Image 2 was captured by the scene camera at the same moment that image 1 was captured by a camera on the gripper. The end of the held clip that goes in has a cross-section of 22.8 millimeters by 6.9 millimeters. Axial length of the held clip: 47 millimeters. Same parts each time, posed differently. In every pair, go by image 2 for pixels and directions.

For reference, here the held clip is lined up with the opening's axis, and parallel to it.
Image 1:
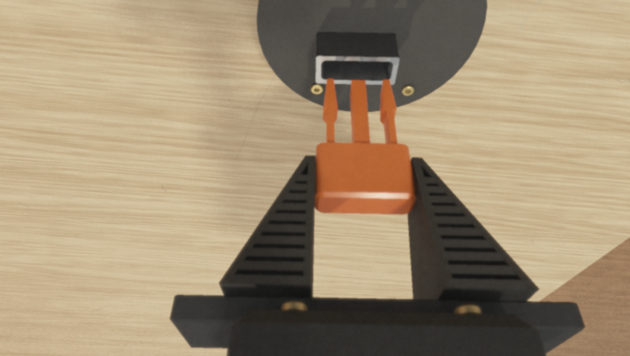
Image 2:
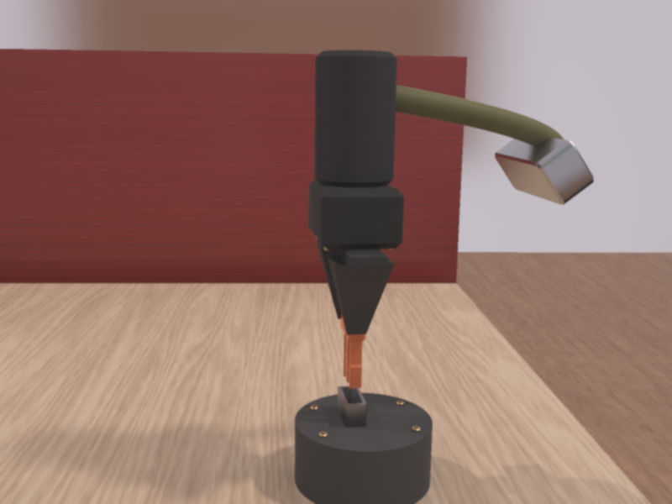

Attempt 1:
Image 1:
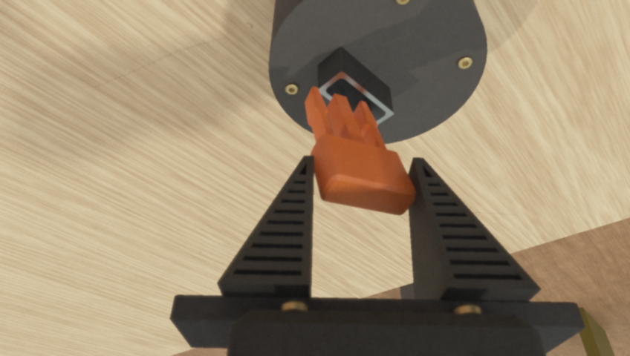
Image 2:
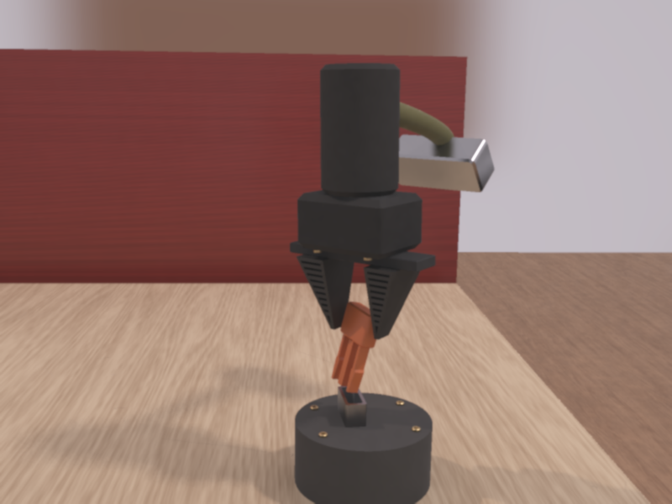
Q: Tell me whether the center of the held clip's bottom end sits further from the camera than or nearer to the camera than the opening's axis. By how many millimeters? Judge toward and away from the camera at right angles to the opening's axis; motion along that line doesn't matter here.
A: 6.7 mm further
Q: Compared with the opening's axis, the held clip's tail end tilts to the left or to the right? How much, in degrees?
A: 14° right
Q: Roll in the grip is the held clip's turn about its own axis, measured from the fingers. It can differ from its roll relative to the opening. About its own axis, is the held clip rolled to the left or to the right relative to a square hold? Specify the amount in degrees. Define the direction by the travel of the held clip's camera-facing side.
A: 23° left
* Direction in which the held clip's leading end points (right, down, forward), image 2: [-0.25, 0.95, 0.16]
